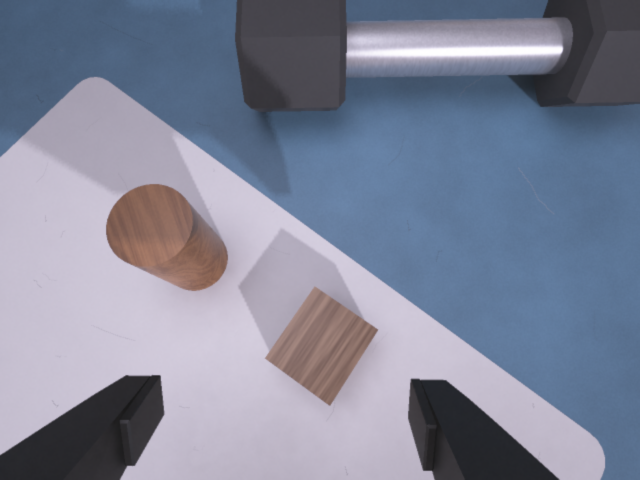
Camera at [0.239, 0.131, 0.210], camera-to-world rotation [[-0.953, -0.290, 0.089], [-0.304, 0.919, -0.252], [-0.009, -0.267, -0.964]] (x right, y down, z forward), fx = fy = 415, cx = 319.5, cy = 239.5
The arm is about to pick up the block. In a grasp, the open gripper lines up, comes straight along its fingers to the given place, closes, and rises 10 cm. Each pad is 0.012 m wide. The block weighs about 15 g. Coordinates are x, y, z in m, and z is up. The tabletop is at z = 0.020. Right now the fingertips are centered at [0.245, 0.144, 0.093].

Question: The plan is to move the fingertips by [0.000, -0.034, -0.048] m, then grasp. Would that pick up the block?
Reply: No

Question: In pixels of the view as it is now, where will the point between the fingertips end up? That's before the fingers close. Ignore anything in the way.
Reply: [323, 297]

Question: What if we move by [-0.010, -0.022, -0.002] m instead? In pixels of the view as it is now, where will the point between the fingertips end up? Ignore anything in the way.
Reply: [346, 325]
